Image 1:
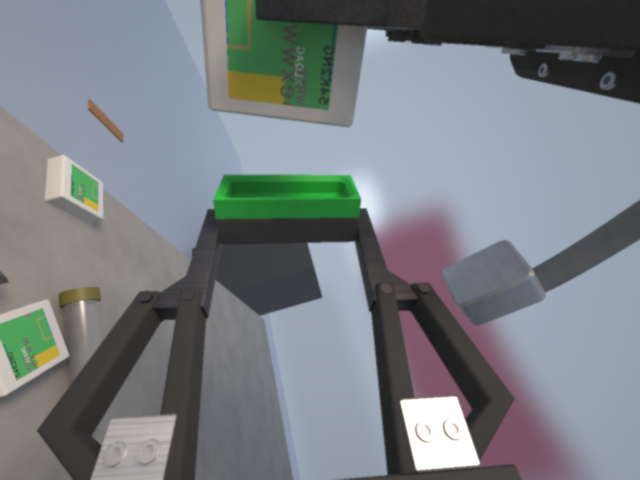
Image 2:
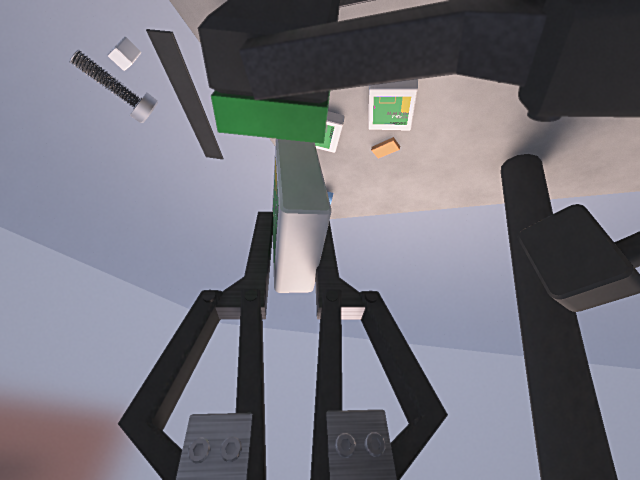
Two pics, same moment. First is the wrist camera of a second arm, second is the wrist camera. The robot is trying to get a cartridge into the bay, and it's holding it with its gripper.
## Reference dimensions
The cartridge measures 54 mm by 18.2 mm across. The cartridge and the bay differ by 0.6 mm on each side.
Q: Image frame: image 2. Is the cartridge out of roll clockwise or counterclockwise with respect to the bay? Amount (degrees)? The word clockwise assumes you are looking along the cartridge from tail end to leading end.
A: Clockwise, 12°
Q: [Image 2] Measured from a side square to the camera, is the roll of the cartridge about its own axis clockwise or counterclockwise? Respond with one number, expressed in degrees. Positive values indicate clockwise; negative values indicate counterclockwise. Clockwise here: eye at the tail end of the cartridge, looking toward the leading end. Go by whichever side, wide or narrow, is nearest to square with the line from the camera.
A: 9
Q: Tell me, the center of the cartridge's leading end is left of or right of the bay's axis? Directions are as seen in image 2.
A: Right
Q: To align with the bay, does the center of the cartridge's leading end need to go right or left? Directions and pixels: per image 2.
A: Left
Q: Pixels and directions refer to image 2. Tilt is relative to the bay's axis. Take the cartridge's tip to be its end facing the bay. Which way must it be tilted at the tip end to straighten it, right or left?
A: left
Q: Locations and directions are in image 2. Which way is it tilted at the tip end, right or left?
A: right
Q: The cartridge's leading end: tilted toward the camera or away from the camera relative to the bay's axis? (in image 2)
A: Away
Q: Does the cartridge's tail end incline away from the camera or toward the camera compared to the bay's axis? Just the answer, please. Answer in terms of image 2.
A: Toward
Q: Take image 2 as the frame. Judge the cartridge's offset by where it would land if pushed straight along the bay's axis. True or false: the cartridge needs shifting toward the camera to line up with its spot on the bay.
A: True
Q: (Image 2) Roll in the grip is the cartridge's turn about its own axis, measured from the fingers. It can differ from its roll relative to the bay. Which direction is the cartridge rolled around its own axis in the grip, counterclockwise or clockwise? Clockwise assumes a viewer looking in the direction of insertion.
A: Clockwise
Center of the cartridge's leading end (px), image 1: (283, 116)
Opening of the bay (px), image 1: (288, 186)
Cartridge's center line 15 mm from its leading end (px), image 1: (285, 72)
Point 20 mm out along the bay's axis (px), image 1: (287, 142)
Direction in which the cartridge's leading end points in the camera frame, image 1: [-0.10, 0.86, 0.50]
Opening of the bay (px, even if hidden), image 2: (288, 87)
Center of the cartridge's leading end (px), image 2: (300, 168)
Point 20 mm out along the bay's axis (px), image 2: (288, 143)
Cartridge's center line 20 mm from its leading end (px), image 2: (295, 206)
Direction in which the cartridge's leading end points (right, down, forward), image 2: [0.14, -0.70, -0.70]
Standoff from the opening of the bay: 31.5 mm
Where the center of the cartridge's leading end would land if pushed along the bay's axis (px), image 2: (303, 86)
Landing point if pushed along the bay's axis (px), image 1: (285, 190)
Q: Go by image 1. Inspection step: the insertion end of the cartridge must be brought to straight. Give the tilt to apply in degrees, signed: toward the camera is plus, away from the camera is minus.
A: -4°
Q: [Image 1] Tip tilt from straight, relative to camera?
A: 4° toward the camera.
